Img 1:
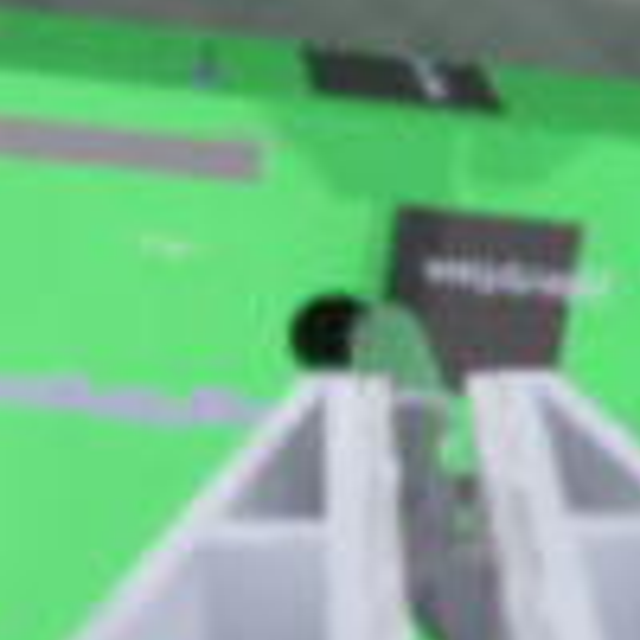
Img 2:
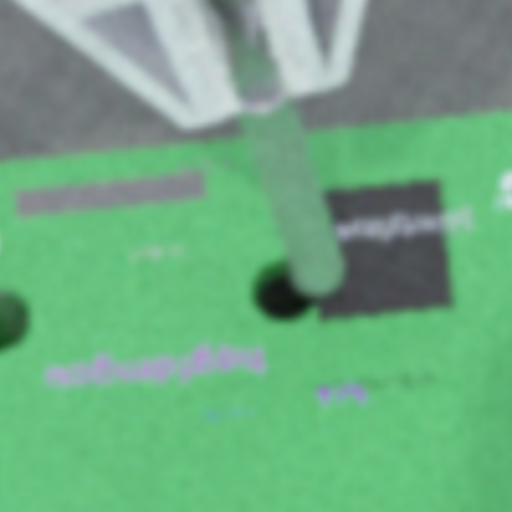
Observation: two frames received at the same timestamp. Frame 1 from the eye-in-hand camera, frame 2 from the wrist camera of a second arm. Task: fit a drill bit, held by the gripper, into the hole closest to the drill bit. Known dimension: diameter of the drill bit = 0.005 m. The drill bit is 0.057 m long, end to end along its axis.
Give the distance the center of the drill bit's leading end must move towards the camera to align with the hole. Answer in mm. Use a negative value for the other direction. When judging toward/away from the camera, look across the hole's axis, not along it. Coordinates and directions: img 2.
0.1

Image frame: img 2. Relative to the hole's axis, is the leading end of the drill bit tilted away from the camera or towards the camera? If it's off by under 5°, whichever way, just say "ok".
Towards

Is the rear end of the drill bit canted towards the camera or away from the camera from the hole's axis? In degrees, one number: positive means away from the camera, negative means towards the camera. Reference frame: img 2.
10.4
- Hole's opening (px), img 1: (333, 336)
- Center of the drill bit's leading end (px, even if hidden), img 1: (386, 338)
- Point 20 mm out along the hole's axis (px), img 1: (361, 461)
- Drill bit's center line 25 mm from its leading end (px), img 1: (411, 429)
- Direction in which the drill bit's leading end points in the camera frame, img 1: [-0.04, -0.14, 0.99]
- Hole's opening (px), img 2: (284, 290)
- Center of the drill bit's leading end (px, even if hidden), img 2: (318, 276)
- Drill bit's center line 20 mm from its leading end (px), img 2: (273, 132)
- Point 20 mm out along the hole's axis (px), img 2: (255, 182)
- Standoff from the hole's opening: 1.1 mm
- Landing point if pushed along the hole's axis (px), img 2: (320, 281)
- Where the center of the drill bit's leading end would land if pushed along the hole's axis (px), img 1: (384, 332)
